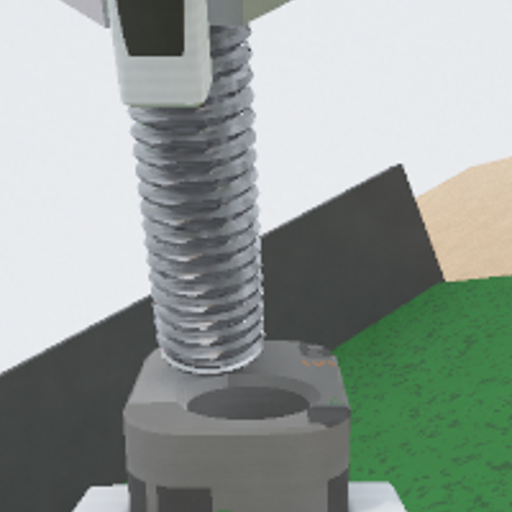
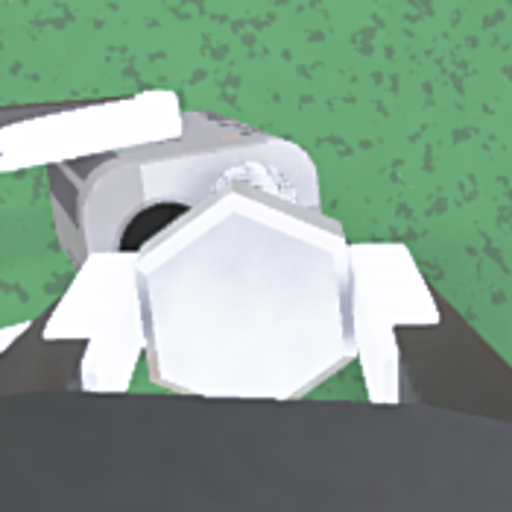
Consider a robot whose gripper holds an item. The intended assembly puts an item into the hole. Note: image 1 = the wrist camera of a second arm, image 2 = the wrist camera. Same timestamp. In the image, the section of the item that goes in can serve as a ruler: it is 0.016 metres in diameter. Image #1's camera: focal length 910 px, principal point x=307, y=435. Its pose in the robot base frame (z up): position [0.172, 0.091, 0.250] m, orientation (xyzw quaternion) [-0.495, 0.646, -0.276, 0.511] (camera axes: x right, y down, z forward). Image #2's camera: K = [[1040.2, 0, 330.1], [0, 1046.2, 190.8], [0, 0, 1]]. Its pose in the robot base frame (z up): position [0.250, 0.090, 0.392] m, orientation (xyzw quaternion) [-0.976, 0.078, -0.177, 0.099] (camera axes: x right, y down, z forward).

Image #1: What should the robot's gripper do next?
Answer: Tilt the item's rear end 2.4° right and 18.5° away from the camera, pivoting on its leading end. Move the item 4.9 mm right and 15.3 mm toward the camera. Then push it straight in.

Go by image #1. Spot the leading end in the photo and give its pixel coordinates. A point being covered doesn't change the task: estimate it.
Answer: x=212, y=347

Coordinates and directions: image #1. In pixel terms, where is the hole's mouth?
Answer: x=248, y=395

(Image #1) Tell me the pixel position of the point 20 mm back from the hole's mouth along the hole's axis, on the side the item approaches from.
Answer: x=246, y=245

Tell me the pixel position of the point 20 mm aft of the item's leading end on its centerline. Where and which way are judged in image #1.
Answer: x=201, y=224

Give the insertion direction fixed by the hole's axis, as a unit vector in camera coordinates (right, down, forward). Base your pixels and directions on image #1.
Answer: [-0.01, 0.93, 0.36]

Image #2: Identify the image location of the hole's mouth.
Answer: x=169, y=251

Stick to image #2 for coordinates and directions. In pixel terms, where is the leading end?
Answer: x=253, y=206

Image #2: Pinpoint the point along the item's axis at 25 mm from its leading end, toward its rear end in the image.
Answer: x=251, y=242

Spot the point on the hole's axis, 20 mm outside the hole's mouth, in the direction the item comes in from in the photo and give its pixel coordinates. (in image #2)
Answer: x=199, y=281

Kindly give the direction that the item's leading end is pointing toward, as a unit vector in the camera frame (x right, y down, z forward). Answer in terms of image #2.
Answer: [-0.06, -0.20, 0.98]

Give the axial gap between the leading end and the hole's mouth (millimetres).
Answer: 2.5

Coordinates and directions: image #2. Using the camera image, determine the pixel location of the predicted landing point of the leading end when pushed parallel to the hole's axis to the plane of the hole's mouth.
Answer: x=248, y=203

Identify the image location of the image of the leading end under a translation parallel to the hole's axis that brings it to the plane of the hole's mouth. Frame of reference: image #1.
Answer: x=212, y=363

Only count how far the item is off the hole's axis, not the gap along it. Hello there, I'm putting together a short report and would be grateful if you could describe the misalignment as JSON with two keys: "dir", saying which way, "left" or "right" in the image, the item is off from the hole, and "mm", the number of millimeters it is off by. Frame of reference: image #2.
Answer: {"dir": "right", "mm": 14.4}

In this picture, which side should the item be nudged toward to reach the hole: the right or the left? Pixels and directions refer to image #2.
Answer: It should be nudged toward the left.

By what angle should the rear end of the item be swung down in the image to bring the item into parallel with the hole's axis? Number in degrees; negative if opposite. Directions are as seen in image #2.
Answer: -0.3

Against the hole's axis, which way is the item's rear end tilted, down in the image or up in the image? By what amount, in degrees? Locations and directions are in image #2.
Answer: 0.3° down
